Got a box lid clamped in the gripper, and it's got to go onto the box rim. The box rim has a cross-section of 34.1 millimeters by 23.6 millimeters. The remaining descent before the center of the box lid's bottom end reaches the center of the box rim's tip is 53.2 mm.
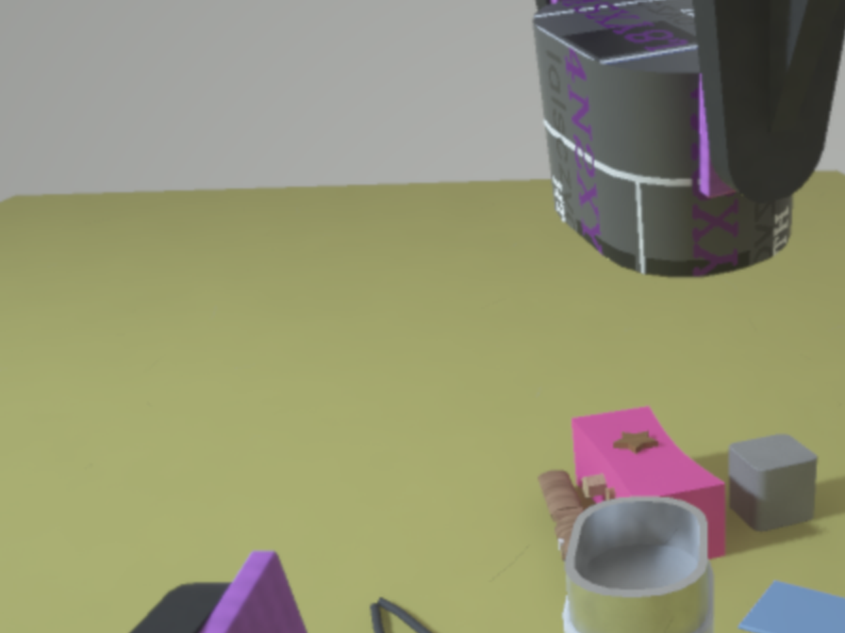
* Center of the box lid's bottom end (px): [670, 217]
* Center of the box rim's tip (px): [638, 541]
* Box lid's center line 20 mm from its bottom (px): [664, 64]
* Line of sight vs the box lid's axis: 66.6°
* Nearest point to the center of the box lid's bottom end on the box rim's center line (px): [623, 217]
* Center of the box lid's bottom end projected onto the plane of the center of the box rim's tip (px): [677, 542]

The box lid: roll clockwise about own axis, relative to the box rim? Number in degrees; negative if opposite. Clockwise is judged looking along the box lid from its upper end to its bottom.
-30.1

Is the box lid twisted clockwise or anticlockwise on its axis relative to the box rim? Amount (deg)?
Anticlockwise, 30.1°

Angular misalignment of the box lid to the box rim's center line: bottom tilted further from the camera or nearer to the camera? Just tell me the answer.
Further

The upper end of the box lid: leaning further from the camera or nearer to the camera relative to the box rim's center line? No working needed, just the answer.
Nearer

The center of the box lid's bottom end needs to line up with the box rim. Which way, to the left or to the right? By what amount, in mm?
Left, 6.6 mm

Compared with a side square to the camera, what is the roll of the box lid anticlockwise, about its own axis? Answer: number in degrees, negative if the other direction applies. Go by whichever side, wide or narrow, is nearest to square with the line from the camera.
28.0
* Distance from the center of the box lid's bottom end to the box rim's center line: 6.6 mm
